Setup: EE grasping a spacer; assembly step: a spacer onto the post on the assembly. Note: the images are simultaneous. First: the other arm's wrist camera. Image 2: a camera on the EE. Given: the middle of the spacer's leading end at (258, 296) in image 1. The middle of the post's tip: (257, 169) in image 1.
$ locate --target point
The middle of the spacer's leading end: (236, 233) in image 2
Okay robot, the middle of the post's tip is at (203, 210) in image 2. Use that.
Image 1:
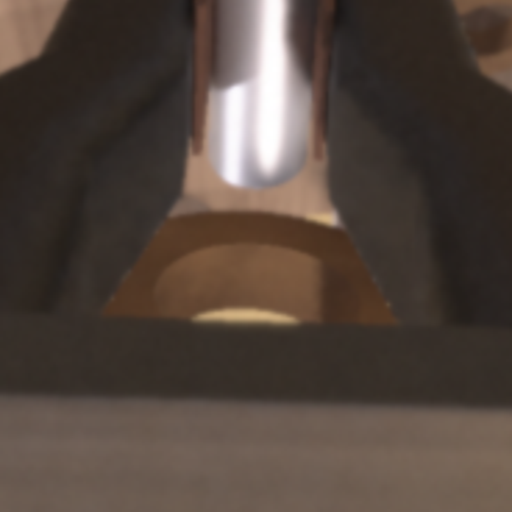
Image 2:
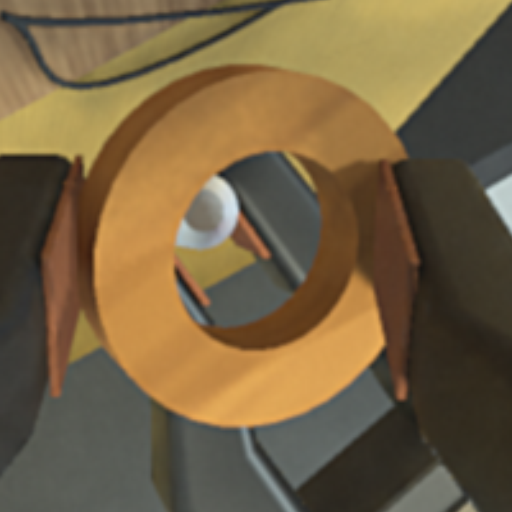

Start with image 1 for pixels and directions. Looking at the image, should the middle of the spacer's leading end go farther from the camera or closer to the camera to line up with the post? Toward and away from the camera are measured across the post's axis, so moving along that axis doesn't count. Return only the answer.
farther
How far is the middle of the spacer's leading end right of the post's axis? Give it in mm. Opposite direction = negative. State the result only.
0.6
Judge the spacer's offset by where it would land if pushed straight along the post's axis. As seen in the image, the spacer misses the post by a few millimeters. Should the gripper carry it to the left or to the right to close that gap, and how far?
To the left, 0.6 mm
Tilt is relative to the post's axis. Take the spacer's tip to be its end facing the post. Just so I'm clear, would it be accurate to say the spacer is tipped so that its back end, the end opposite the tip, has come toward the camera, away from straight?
Yes
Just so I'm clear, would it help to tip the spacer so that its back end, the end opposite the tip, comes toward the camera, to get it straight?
No
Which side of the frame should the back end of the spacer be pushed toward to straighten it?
Right
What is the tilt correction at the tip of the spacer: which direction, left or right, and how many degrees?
Left, 2.9°
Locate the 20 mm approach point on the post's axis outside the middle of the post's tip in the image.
(249, 330)
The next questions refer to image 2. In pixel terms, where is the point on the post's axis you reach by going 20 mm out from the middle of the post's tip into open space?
(243, 209)
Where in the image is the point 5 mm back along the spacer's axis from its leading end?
(259, 246)
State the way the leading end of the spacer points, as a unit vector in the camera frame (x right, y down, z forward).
[-0.43, -0.15, 0.89]
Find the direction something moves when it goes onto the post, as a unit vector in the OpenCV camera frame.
[-0.22, 0.07, 0.97]
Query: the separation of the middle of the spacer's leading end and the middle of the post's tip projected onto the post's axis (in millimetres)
12.8 mm
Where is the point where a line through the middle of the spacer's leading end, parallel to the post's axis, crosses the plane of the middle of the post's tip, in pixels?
(211, 231)
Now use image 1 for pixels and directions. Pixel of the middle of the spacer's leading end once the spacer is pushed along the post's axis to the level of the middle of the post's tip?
(263, 189)
